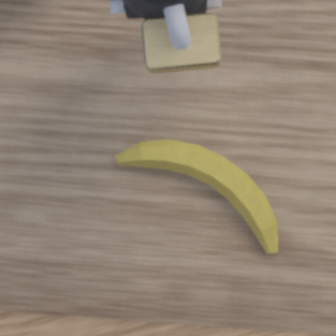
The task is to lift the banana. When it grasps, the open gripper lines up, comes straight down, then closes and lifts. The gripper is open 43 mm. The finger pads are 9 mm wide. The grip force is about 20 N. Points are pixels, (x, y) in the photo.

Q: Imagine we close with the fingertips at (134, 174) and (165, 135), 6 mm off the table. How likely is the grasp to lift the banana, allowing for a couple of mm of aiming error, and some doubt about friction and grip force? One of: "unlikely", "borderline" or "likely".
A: borderline
